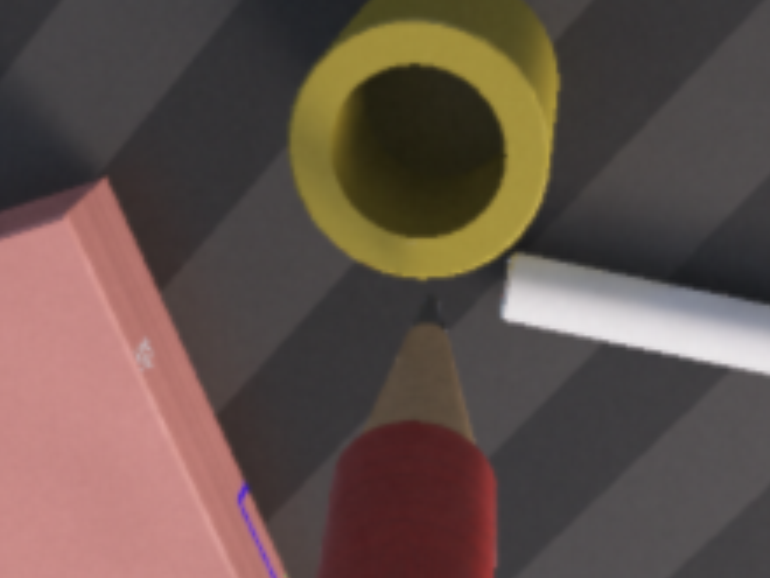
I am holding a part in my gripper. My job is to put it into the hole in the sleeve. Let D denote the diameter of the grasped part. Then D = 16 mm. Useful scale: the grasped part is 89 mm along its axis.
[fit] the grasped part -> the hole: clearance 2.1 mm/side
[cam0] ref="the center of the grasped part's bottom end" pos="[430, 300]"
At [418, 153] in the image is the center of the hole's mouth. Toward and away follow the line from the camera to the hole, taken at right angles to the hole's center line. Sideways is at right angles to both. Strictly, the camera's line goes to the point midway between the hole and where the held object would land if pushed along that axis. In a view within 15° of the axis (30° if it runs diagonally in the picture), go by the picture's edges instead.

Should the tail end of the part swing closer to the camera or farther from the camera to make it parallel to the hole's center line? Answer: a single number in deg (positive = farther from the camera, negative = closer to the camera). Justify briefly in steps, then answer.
If it were straight, the part would be seen about 20° from end-on
It's seen about 30° from end-on
Its tail end leans 30 - 20 = 10° farther from the camera, so its leading end points closer to the camera
Answer: -10

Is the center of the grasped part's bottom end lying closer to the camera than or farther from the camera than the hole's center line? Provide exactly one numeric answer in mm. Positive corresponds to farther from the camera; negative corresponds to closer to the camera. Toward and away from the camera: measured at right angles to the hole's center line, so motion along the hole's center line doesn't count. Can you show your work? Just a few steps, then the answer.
Leading end at [430, 300], hole at [418, 153]
Gap along the axis ≈ 3.0 mm
Pushed straight in, it lands at [433, 292]
Its miss has a component of 125.4 px farther from the camera
Scale that way ≈ 8.25 px/mm
Offset = 125.4 / 8.25 = 15.2 mm
Answer: 15.2

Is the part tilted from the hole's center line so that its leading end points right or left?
left

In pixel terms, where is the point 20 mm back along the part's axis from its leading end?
[422, 393]

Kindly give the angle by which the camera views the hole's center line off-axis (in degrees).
15

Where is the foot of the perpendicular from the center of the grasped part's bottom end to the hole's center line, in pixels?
[415, 159]

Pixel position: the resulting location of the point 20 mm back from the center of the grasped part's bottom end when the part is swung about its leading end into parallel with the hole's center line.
[412, 362]

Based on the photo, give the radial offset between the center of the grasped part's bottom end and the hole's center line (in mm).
16.7
